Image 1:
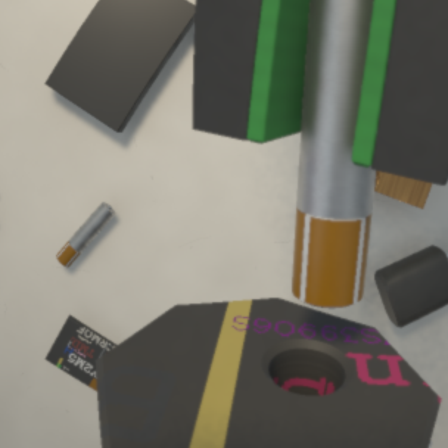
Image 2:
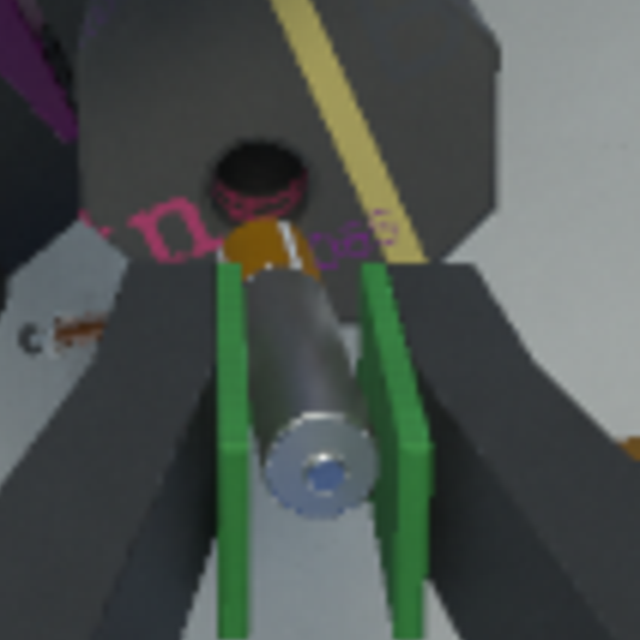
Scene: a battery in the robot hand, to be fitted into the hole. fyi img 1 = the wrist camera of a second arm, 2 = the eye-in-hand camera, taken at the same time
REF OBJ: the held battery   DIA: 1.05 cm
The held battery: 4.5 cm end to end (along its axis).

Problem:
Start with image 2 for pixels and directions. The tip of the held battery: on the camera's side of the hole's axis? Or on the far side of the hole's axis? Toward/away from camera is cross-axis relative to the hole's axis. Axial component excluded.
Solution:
Far side

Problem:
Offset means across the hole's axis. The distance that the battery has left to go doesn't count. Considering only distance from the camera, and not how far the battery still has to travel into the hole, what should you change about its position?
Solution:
Move it closer to the camera

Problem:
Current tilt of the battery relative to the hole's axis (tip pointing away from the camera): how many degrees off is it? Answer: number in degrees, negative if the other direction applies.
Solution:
-3

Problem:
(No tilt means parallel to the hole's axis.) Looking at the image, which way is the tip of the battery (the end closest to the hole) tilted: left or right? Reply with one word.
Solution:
left

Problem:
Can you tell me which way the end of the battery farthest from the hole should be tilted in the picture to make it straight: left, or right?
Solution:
Left
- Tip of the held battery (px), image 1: x=327, y=293
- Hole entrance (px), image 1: x=307, y=365
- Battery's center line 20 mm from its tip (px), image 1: x=338, y=158
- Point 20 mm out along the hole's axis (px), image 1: x=326, y=244
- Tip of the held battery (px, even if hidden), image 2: x=264, y=262
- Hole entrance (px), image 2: x=260, y=193
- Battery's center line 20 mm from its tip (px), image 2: x=288, y=344
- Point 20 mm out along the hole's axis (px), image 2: x=266, y=256
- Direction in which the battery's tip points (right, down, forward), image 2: [-0.08, -0.31, 0.95]
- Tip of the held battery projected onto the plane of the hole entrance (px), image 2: x=261, y=229
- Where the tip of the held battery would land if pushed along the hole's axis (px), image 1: x=318, y=350
